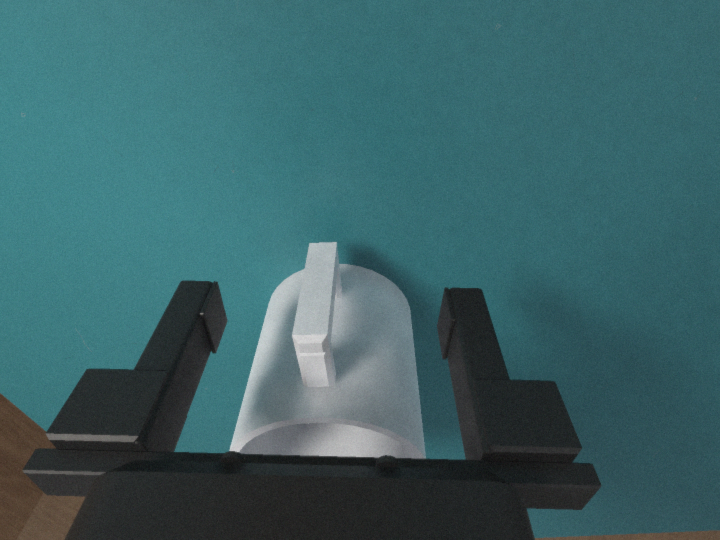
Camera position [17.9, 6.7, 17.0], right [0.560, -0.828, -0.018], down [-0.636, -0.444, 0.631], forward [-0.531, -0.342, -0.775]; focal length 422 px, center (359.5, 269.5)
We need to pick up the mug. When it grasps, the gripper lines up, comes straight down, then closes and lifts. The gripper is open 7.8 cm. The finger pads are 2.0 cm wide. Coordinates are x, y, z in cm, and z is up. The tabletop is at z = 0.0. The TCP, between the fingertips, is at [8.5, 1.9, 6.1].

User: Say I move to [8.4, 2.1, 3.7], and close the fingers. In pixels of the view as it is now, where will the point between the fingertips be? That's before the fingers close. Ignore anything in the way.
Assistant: [329, 263]

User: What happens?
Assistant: It's held firmly, and lifts cleanly.
